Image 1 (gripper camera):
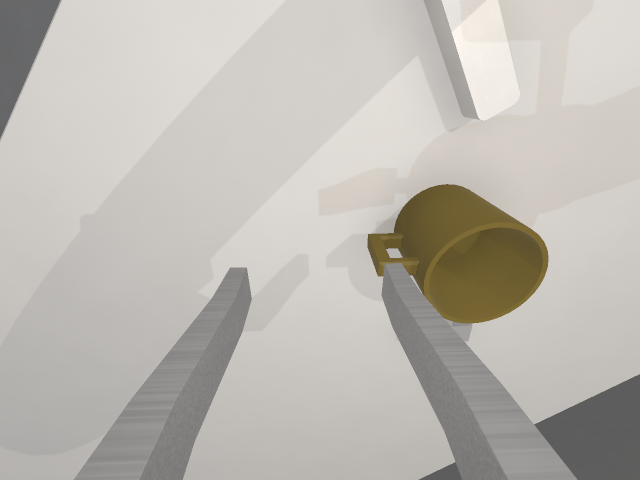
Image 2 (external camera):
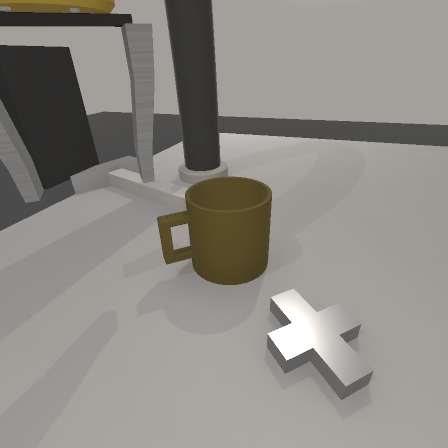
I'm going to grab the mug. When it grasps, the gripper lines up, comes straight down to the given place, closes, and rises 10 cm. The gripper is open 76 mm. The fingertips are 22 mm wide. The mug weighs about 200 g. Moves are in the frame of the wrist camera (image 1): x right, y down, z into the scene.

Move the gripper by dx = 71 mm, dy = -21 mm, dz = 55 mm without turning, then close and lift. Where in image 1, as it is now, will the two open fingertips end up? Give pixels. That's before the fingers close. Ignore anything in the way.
(360, 245) and (460, 242)

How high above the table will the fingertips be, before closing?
42 mm

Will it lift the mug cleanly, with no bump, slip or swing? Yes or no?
Yes
